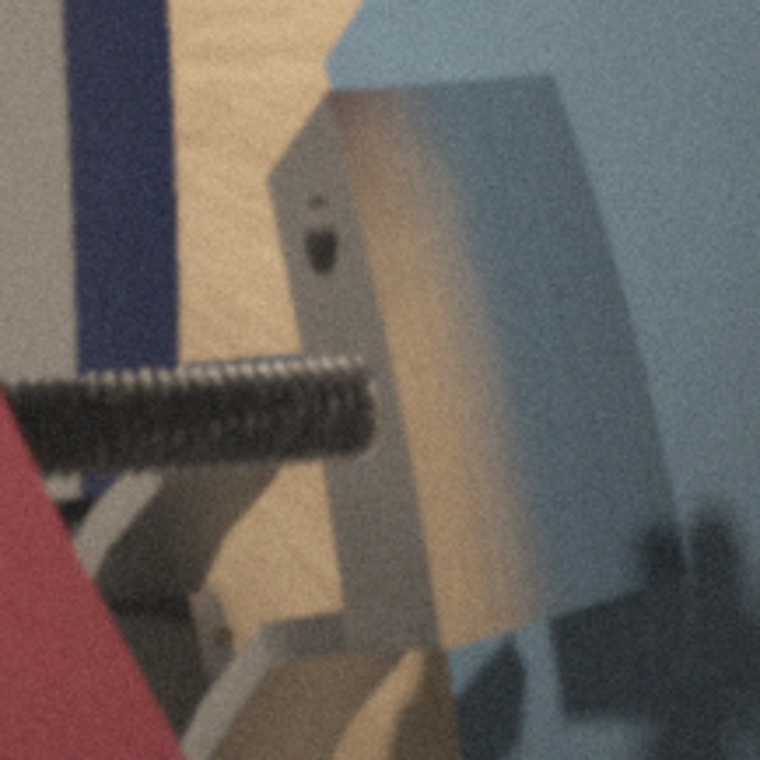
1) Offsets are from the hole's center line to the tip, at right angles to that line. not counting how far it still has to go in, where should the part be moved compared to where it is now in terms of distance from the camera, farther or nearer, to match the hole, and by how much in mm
farther, 30.0 mm

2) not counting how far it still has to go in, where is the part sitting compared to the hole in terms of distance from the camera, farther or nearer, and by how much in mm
nearer, 30.0 mm

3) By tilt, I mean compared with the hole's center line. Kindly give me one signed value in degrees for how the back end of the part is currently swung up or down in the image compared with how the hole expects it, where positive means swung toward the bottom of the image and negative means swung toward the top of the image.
-4°

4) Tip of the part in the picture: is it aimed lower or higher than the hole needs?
lower

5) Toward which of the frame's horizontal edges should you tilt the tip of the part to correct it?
Toward the top edge

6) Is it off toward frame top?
No

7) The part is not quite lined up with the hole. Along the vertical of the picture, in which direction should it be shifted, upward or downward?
Upward

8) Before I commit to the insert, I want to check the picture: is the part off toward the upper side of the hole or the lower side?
It's off toward the lower side in the picture.
